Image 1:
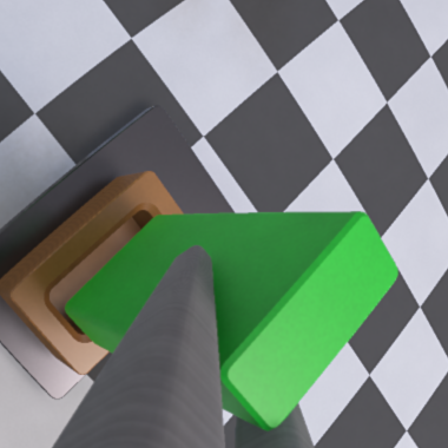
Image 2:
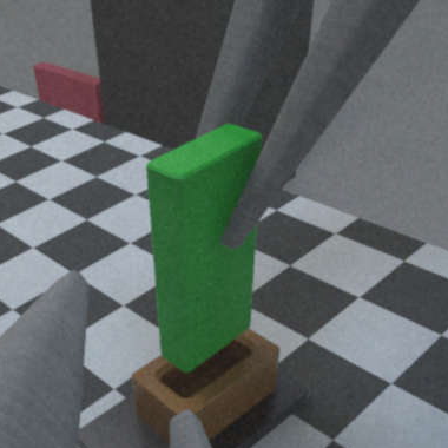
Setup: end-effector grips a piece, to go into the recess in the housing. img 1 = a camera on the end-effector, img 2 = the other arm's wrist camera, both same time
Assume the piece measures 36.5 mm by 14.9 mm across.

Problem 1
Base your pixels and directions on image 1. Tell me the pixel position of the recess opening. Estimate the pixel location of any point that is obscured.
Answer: [115, 271]
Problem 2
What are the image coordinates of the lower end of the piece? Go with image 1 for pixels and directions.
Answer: [128, 278]
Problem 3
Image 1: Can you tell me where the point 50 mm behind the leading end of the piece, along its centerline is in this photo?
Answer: [229, 299]
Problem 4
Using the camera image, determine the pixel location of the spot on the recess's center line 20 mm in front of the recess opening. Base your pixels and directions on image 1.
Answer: [145, 277]
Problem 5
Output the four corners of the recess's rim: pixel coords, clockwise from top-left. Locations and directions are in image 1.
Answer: [46, 296], [147, 205], [179, 249], [84, 340]
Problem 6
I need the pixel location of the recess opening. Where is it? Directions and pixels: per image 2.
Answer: [206, 361]
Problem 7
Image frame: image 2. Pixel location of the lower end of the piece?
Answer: [206, 341]
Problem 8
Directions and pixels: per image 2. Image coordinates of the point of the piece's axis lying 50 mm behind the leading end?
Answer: [205, 227]
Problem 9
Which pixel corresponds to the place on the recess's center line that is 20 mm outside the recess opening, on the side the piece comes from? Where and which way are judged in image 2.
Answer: [206, 322]
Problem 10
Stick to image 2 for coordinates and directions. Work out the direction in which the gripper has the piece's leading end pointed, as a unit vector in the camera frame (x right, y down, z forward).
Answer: [0.09, 0.73, 0.67]
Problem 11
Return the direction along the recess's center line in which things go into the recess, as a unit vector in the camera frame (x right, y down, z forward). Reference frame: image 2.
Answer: [0.09, 0.73, 0.67]
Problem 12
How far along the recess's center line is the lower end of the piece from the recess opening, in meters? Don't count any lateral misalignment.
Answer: 0.0096 m
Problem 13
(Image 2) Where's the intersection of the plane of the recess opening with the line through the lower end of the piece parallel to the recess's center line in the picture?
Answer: [206, 359]
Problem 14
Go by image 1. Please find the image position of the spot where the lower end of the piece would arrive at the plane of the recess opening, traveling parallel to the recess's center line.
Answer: [115, 276]
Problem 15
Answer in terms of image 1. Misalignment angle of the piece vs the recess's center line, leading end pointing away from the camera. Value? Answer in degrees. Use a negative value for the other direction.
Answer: 0
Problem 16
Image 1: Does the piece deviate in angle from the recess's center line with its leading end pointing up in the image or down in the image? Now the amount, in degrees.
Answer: 0°
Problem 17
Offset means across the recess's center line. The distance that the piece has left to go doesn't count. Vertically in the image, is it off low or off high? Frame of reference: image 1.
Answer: Low
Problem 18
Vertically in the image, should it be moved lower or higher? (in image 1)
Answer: Higher
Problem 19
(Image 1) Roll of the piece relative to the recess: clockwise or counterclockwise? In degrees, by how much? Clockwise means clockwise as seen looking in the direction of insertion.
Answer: Counterclockwise, 2°
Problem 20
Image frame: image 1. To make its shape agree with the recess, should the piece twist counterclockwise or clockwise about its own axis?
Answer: Clockwise
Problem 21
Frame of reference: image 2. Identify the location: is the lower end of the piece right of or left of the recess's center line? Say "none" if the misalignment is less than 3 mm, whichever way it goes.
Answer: none
